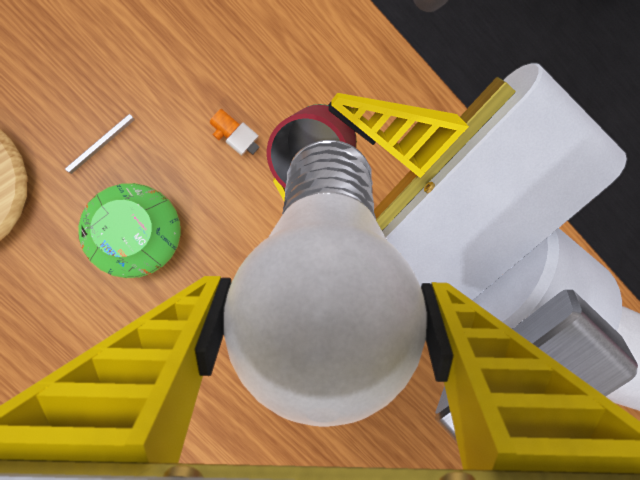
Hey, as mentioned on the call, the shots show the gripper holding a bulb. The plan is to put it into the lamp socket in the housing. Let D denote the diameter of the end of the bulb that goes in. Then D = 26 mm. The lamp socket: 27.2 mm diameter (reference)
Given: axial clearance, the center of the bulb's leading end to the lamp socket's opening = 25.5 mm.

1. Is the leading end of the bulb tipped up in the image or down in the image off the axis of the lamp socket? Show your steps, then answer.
Leading end at (329, 174)
50 mm back along its center line: (326, 304)
If it were straight, that would be at (291, 237)
The difference has a component of 72.4 px down in the image
At about 4.12 px/mm, that's 72.4 / 4.12 = 17.6 mm
Its tail end leans asin(17.6 / 50) = 21° that way, so its leading end points up in the image
So: up
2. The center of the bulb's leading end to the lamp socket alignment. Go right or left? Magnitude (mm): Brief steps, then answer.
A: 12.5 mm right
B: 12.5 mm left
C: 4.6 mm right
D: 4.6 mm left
Leading end at (329, 174), lamp socket at (307, 156)
Gap along the axis ≈ 25.5 mm
Pushed straight in, it lands at (340, 155)
Its miss has a component of 33.9 px right
Scale that way ≈ 2.72 px/mm
Offset = 33.9 / 2.72 = 12.5 mm
So: B
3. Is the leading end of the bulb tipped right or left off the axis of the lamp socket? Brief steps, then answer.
Leading end at (329, 174)
50 mm back along its center line: (326, 304)
If it were straight, that would be at (291, 237)
The difference has a component of 29.6 px right
At about 4.57 px/mm, that's 29.6 / 4.57 = 6.5 mm
Its tail end leans asin(6.5 / 50) = 7° that way, so its leading end points left
So: left
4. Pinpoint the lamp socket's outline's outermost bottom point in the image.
(307, 192)
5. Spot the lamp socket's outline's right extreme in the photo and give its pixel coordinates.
(343, 157)
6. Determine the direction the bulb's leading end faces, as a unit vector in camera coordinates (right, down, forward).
[0.01, -0.69, 0.72]
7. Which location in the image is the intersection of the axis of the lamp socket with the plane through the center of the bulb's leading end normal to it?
(290, 174)
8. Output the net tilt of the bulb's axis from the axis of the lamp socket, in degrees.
22
